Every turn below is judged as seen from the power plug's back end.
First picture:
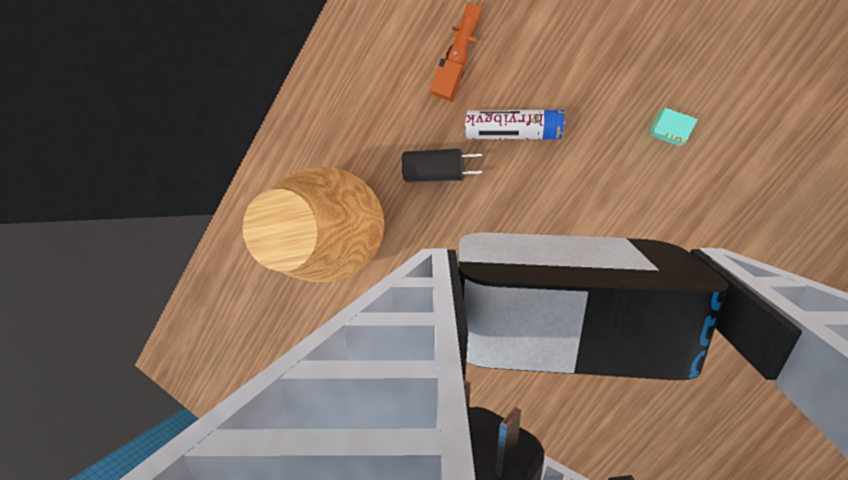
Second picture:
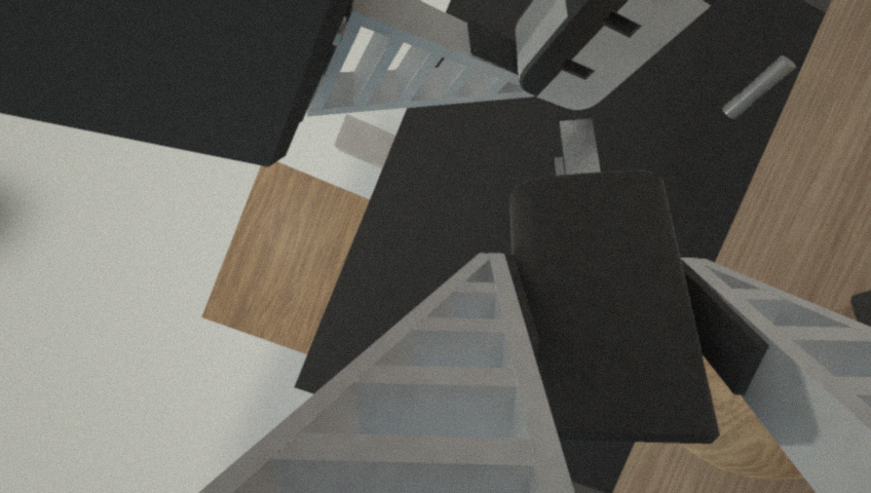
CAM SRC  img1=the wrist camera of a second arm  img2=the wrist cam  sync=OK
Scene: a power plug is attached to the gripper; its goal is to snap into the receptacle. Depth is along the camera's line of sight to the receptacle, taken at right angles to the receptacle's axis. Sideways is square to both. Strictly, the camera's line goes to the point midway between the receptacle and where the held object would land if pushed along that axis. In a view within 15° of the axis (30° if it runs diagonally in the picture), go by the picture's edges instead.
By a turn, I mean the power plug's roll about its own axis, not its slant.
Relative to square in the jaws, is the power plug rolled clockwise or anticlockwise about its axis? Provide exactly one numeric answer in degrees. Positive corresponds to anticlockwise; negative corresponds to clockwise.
10
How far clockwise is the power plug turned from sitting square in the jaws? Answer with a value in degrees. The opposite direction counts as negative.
-10
